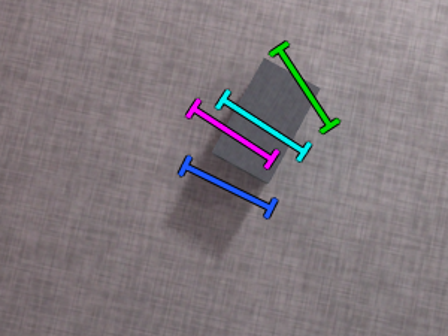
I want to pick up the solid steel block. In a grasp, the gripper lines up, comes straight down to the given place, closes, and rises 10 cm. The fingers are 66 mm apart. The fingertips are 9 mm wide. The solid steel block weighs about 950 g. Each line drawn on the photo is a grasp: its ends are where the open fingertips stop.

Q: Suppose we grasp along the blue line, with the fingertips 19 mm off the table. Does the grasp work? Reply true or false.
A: false
